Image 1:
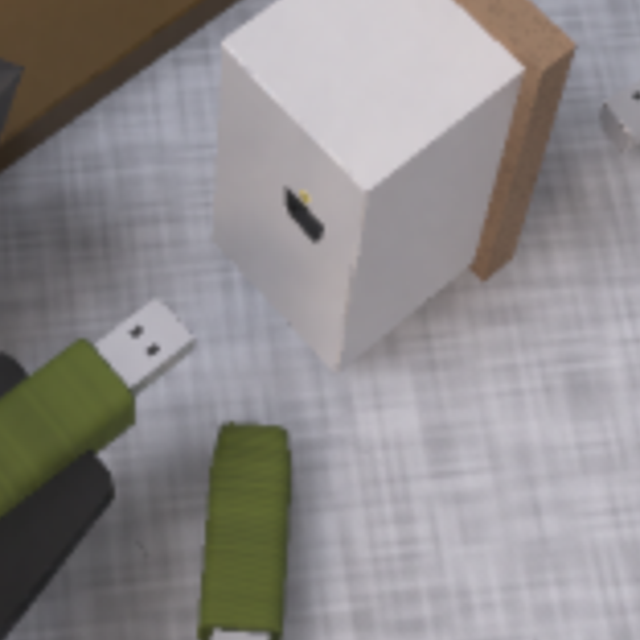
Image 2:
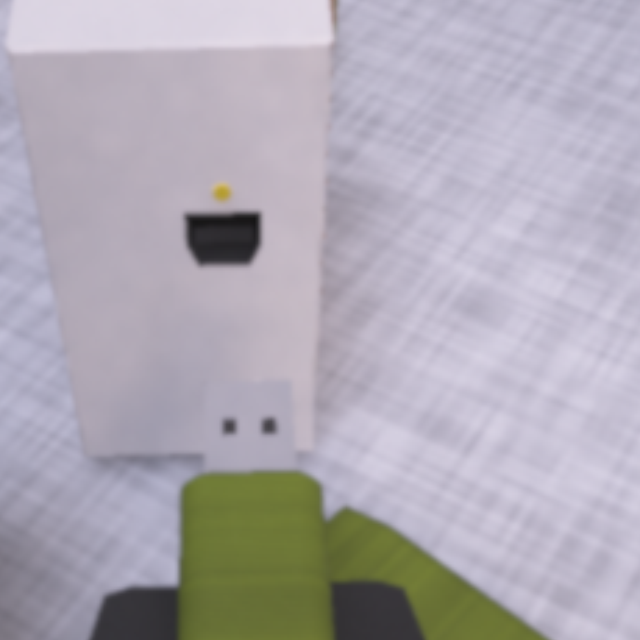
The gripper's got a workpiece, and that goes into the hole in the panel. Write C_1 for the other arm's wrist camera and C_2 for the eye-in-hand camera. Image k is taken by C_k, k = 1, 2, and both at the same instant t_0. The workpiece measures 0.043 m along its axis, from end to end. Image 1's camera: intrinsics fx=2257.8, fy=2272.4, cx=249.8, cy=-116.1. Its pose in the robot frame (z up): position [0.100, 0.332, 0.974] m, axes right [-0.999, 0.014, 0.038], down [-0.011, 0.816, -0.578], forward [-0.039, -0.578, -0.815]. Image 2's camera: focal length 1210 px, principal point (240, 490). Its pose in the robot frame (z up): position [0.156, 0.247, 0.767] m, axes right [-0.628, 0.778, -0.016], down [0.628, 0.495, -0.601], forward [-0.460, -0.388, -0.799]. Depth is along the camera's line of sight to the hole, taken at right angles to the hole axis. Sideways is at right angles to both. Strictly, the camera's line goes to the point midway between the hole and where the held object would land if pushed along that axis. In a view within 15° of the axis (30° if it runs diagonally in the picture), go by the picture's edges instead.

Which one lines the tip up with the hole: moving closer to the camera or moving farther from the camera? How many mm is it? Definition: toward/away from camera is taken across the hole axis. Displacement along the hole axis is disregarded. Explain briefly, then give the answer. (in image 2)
Image 2: tip at (248, 404), hole at (223, 239)
Image 1: tip at (176, 327), hole at (303, 217)
Let g be the gap along the axis, d the offset away from image 2's camera, and s the offset to the right in image 2
s ≈ 2.1 mm
In image 2 it looks 15.3 mm out along the axis: 0.66 g + 0.75 d - 0.01 s = 15.3
In image 1 it looks 23.3 mm out along the axis: 0.94 g + 0.32 d - 0.11 s = 23.3
Solving: g = 25.8 mm, d = -2.3 mm
Answer: 2.3 mm farther
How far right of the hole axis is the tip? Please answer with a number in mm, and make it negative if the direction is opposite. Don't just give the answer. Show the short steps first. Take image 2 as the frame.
Tip at (248, 404), hole at (223, 239)
Gap along the axis ≈ 25.8 mm
Pushed straight in, it lands at (242, 222)
Its miss has a component of 19.2 px right
Scale that way ≈ 9.27 px/mm
Offset = 19.2 / 9.27 = 2.1 mm
Answer: 2.1
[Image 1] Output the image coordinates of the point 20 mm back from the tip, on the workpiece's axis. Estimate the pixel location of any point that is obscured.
(63, 414)
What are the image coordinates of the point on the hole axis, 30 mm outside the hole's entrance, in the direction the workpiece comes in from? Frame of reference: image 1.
(143, 341)
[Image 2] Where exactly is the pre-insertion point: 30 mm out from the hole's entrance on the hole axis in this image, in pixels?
(227, 455)
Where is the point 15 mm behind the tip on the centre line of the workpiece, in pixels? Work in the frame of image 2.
(252, 535)
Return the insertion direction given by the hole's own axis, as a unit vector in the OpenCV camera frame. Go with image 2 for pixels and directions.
[-0.02, -0.80, 0.60]
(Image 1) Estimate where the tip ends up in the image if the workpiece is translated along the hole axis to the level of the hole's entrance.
(313, 220)
